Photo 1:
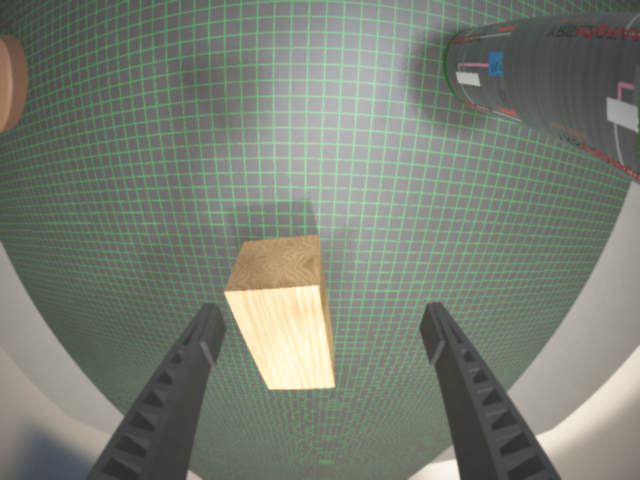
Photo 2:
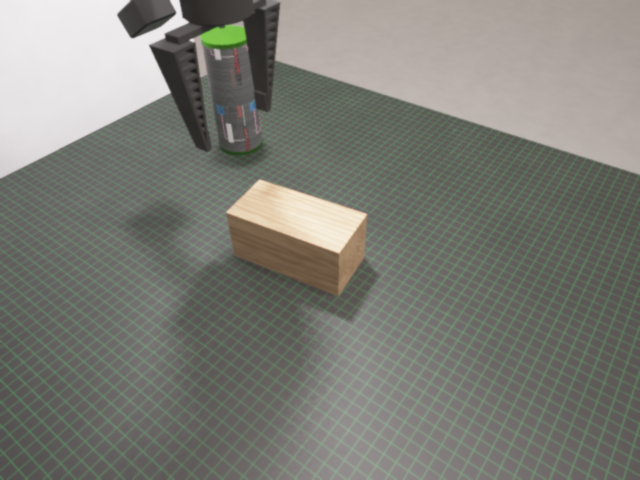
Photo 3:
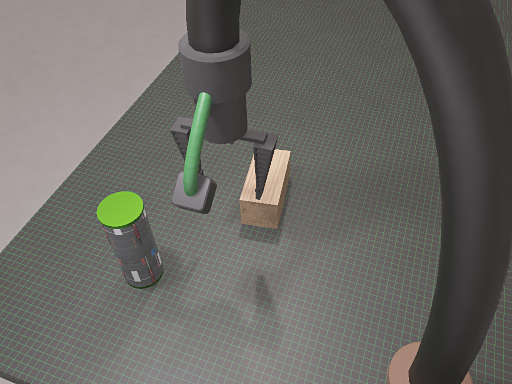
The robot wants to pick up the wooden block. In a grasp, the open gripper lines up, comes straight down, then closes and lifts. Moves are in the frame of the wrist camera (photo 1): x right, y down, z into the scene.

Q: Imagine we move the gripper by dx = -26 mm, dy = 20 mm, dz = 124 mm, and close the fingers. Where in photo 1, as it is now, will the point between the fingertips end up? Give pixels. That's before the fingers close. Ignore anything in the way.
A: (288, 301)

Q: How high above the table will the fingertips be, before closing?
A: 7 mm

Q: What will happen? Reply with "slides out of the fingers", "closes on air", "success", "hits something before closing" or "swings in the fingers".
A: success

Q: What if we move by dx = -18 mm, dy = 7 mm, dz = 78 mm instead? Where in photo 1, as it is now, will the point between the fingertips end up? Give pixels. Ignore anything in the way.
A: (292, 296)

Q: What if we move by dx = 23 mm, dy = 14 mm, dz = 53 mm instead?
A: (362, 317)

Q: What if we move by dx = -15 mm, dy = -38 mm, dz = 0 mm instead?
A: (280, 214)

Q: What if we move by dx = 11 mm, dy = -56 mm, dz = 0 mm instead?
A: (353, 165)
